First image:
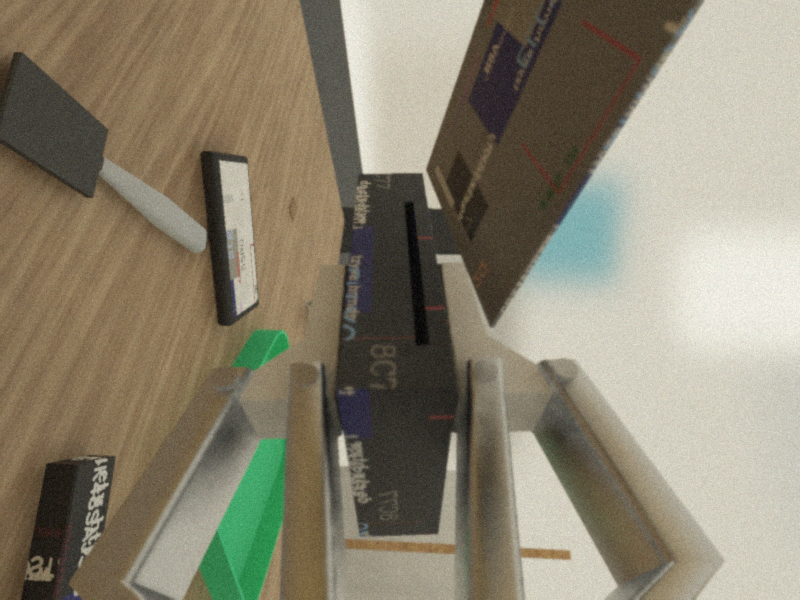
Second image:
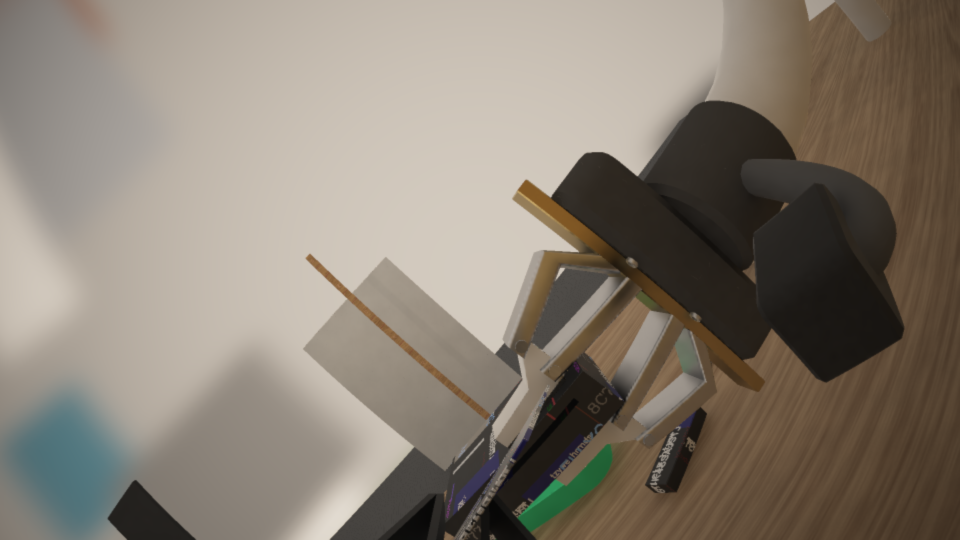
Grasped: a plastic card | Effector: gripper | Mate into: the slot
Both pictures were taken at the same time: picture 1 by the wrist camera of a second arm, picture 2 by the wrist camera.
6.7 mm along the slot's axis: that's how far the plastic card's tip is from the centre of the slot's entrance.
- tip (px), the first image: (453, 234)
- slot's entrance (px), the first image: (414, 258)
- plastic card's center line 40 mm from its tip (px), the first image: (540, 38)
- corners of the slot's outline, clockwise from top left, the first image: (404, 201), (413, 201), (429, 345), (415, 345)
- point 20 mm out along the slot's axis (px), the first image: (416, 177)
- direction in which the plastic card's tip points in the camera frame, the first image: [-0.26, 0.68, 0.68]
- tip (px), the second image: (510, 451)
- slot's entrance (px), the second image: (526, 456)
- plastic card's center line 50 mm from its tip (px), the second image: (483, 498)
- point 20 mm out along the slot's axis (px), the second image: (530, 484)
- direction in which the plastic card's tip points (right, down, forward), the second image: [0.19, 0.15, 0.97]
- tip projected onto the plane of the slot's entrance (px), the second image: (509, 442)
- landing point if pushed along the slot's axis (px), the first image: (451, 259)
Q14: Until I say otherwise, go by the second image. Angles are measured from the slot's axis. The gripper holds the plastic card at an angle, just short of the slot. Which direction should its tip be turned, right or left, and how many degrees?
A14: Left, 7.6 degrees
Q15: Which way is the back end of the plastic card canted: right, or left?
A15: It's canted left.
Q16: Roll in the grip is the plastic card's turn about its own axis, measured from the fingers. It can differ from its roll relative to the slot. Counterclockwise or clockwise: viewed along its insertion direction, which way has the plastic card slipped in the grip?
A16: It has slipped clockwise in the grip.
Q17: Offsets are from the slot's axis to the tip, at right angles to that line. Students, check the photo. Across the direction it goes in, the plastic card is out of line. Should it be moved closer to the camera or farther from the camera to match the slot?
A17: Farther
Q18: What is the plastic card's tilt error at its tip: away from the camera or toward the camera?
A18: The tip is off by 14.2° away from the camera.
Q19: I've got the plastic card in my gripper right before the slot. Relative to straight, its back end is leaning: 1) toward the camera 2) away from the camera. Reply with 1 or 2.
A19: 1
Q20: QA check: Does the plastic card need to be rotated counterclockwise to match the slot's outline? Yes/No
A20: No
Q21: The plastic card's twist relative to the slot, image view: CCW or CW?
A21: CCW
